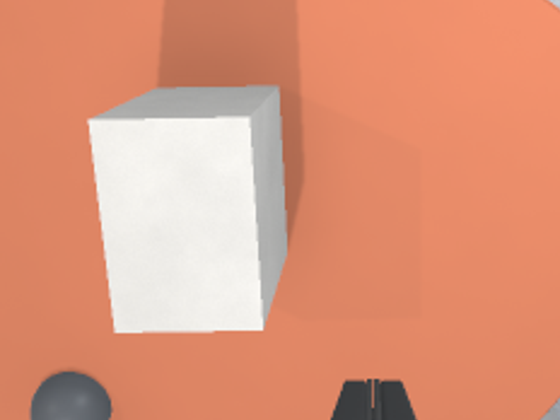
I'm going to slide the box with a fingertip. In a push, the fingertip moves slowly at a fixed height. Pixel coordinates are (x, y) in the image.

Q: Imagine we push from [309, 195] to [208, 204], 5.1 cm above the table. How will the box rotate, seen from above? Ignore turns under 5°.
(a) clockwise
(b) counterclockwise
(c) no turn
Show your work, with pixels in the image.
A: In the image, it goes mostly left.
The center of mass is at [204, 197]. Projected to the push's height, it's at [199, 203].
The push's line passes through the center of mass.
Pushing left, through the center of mass, slides it with almost no turn.
Answer: c
